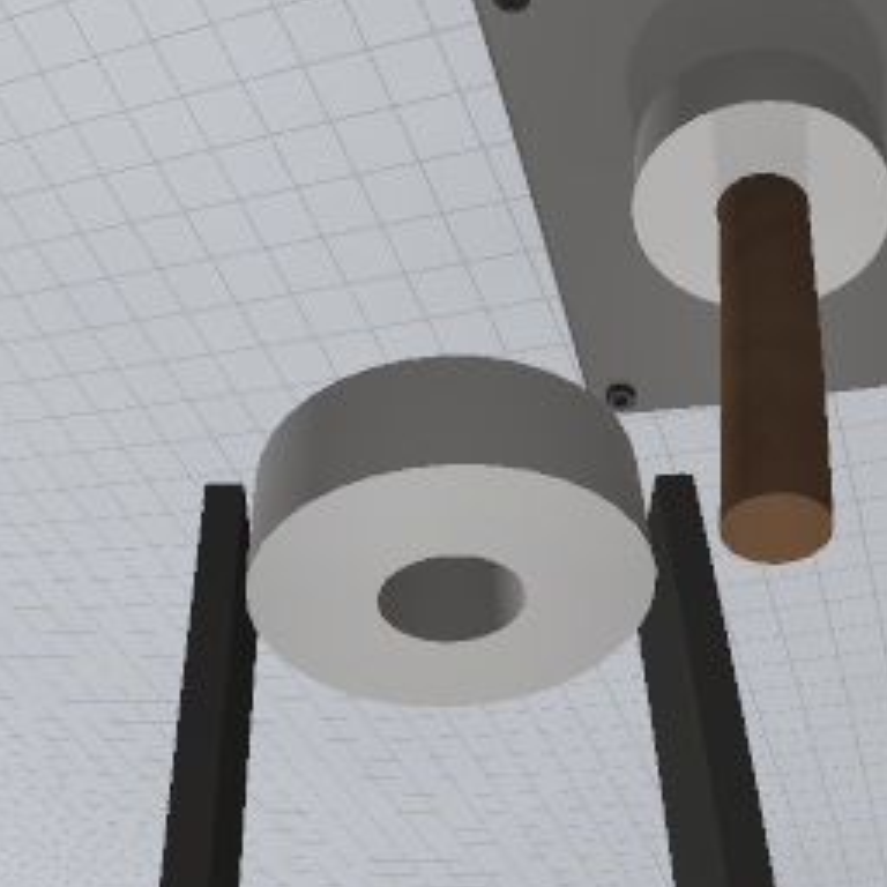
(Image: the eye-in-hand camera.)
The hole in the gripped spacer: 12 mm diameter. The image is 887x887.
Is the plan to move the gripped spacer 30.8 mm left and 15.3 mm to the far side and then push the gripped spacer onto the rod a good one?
No. That move goes the wrong way. Tilt the gripped spacer's rear end 11 degrees left, pivoting on its leading end. Shift the gripped spacer 30.8 mm right and 15.3 mm to the far side. Then push it straight on.
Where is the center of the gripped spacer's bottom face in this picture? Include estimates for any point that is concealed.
[446, 491]
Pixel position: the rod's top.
[776, 529]
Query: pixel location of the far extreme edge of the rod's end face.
[769, 564]
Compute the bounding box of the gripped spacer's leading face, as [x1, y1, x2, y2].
[255, 352, 635, 603]
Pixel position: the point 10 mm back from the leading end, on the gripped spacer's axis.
[450, 582]
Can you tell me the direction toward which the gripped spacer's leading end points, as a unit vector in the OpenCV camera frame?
[0.02, -0.57, 0.82]
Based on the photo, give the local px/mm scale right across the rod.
10.0
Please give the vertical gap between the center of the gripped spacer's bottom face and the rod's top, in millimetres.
9.9
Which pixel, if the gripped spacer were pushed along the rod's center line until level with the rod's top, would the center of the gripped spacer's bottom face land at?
[462, 408]
